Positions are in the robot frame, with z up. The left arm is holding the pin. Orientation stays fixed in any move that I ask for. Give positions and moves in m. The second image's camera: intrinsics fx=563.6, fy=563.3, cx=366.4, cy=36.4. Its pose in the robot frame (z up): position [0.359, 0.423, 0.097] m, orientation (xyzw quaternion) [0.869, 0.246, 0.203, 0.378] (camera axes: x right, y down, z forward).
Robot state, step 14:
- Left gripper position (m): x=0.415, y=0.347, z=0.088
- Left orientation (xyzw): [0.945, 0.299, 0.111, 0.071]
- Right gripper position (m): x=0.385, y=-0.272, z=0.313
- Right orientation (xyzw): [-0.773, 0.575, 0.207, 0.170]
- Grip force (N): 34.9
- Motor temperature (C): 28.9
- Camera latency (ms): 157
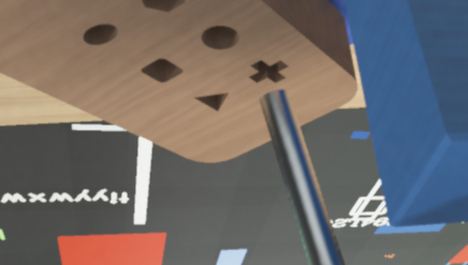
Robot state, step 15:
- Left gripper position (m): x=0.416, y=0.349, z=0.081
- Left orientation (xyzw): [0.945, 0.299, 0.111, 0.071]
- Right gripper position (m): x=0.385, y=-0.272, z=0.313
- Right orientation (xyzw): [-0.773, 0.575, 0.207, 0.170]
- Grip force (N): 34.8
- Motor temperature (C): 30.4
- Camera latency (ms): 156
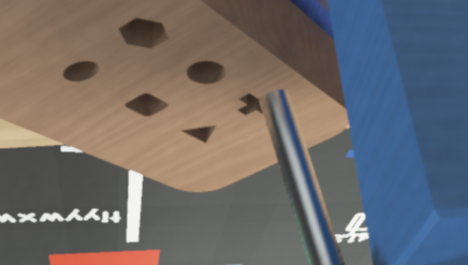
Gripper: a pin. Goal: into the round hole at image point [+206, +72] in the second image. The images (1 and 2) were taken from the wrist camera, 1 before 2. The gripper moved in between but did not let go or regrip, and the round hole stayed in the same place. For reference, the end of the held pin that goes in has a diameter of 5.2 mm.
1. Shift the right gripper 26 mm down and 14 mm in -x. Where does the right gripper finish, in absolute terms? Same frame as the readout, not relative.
x=0.371, y=-0.272, z=0.287

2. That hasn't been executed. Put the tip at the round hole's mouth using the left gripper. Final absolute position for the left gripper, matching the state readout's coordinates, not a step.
x=0.407, y=0.342, z=0.074

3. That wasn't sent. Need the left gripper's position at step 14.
x=0.415, y=0.347, z=0.088
